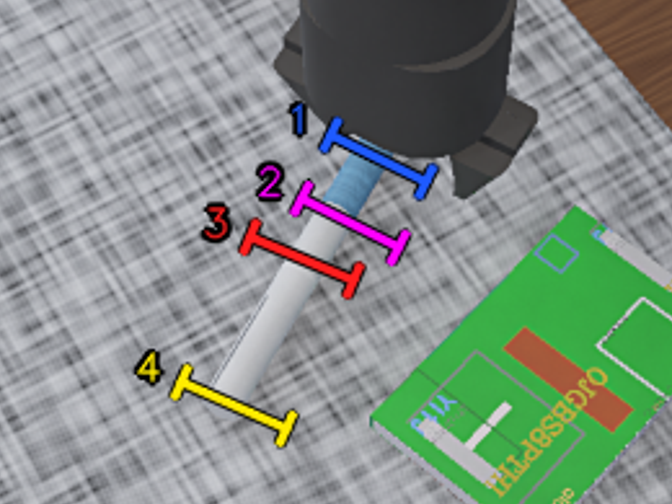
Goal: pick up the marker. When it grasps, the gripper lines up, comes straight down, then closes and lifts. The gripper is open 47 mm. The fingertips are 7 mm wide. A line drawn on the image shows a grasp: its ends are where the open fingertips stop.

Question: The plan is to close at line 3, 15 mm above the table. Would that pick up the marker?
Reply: No.
